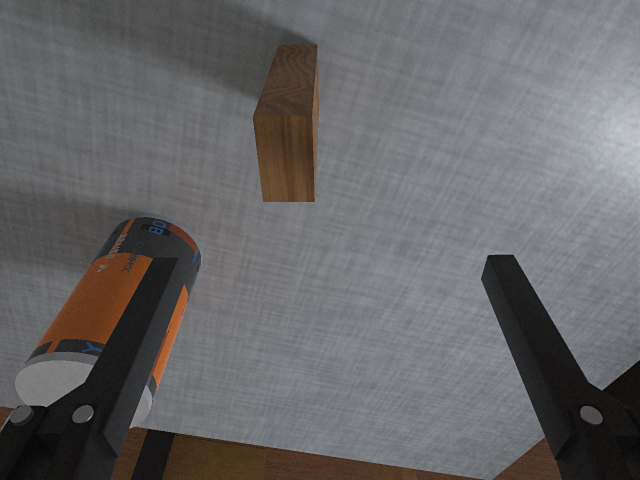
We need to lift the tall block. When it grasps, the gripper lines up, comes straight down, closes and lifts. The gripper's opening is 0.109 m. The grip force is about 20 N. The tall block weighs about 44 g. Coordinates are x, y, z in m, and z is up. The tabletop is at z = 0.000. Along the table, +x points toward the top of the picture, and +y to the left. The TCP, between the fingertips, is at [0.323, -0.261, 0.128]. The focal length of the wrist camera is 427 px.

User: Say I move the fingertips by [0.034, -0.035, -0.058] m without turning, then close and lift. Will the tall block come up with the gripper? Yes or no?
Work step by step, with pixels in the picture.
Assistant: Open fingertips: [285, 118] and [547, 113]
Their height above the table: 0.070 m
Way in: a finger hits the tall block at [279, 162].
Answer: No
